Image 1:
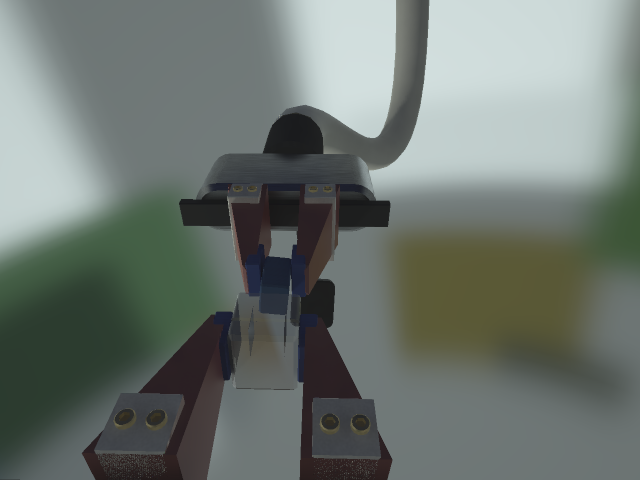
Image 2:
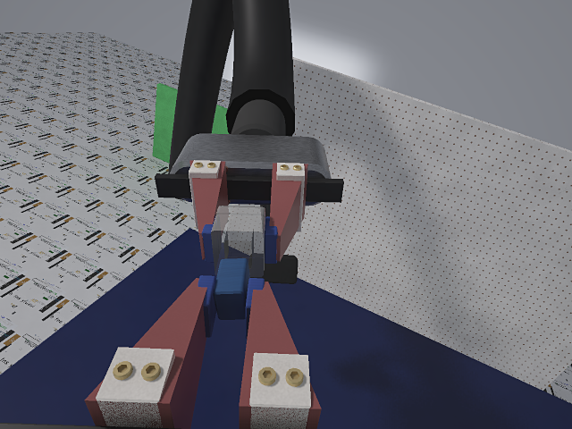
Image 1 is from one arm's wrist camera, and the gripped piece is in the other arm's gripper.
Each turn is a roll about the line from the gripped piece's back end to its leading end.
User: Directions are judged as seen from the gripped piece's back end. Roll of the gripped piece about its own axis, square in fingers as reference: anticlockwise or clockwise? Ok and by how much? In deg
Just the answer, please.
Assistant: anticlockwise, 7°
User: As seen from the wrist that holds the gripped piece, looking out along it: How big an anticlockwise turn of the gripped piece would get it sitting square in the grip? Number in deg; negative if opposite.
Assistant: -7
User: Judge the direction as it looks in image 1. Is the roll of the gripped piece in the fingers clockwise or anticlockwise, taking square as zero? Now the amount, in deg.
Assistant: clockwise, 7°
